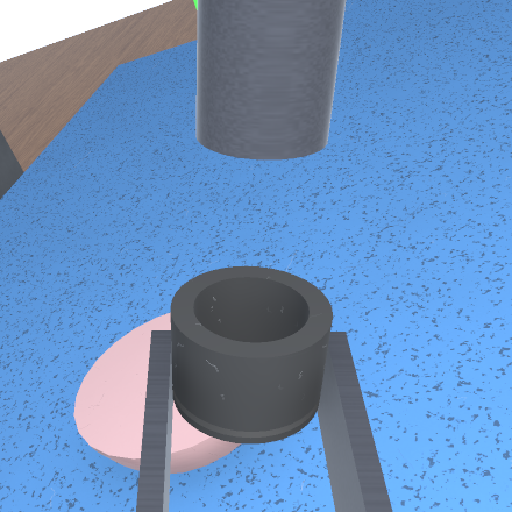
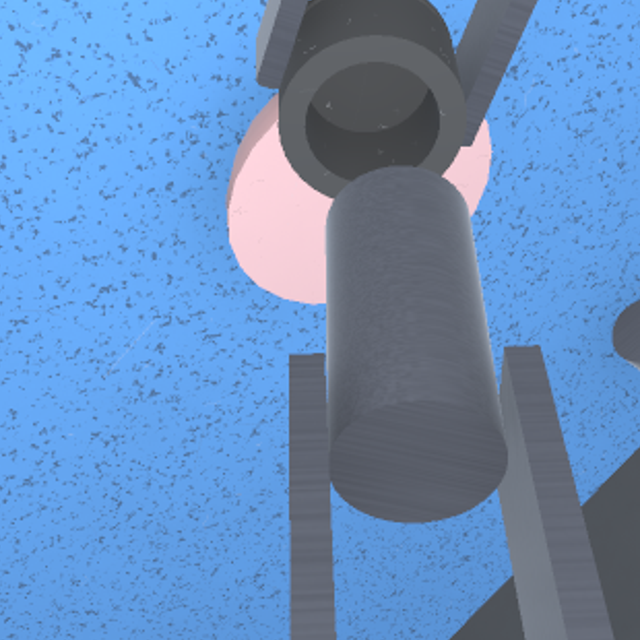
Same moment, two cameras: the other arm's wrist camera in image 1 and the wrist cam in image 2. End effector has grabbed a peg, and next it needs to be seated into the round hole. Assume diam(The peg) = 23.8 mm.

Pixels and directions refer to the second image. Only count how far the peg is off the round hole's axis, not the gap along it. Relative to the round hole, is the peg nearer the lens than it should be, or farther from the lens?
Nearer
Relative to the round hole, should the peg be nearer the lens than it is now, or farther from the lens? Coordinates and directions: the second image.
Farther
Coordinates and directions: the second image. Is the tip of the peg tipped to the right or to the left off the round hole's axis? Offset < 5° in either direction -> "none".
none
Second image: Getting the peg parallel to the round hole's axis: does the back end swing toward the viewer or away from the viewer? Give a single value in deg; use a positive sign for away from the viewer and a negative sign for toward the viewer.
-1
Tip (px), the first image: (261, 136)
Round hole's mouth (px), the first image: (251, 307)
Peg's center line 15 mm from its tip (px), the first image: (267, 47)
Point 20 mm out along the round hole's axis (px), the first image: (256, 226)
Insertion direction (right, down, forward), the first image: [0.00, 0.79, 0.61]
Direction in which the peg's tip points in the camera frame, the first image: [-0.01, 0.81, 0.58]
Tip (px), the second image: (397, 228)
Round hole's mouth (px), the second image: (372, 125)
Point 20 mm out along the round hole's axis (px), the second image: (378, 181)
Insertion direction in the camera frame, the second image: [-0.02, -0.69, 0.72]
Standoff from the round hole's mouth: 40.4 mm
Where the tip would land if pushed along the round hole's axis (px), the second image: (383, 106)
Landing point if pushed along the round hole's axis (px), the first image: (249, 318)
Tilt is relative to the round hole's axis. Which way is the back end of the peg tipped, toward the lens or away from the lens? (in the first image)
Away from the lens
